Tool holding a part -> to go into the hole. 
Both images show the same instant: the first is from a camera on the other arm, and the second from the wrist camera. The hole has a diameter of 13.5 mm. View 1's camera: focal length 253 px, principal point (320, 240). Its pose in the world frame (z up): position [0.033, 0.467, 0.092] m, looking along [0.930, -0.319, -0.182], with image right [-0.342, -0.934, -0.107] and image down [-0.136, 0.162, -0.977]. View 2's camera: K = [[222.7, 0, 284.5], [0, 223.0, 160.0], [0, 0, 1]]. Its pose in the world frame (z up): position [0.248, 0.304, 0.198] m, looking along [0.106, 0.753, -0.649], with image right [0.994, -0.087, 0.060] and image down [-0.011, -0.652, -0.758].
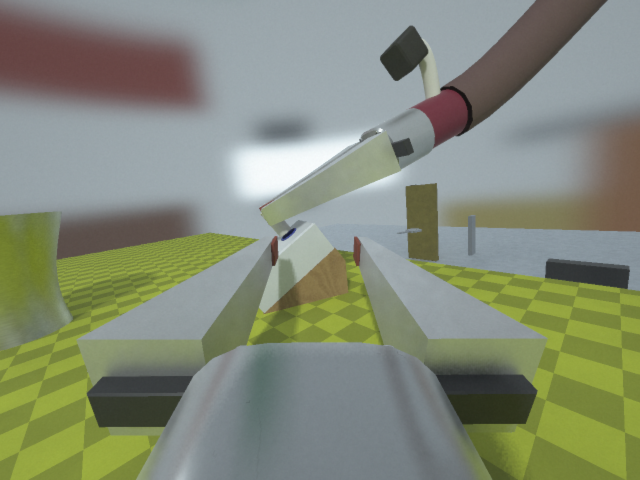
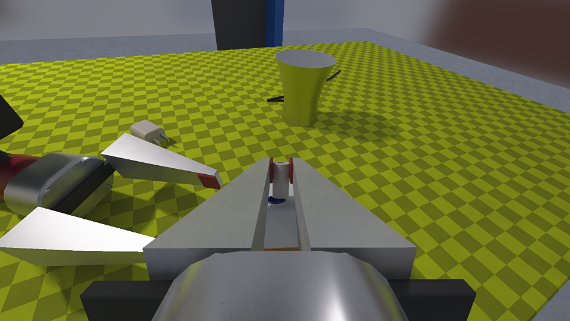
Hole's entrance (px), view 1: (288, 233)
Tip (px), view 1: (285, 232)
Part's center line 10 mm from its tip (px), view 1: (278, 224)
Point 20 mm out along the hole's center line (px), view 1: (274, 217)
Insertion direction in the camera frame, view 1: [0.59, 0.74, 0.33]
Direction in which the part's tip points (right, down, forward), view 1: [0.60, 0.74, 0.29]
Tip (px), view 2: (280, 196)
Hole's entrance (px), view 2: (274, 198)
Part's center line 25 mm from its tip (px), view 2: (281, 165)
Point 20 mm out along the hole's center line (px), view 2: (274, 174)
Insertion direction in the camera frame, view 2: [0.00, 0.99, 0.14]
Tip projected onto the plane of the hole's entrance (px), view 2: (280, 198)
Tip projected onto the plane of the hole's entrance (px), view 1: (286, 233)

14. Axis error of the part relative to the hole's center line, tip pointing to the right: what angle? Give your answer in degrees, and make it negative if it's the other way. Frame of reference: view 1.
0

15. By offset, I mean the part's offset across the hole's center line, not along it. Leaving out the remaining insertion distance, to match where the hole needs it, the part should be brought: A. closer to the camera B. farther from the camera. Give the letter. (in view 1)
A

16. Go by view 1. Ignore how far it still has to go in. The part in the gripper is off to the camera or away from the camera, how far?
Away from the camera, 4.6 mm.

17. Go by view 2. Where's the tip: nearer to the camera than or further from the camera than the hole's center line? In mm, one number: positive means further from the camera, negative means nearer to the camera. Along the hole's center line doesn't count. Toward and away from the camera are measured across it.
1.1
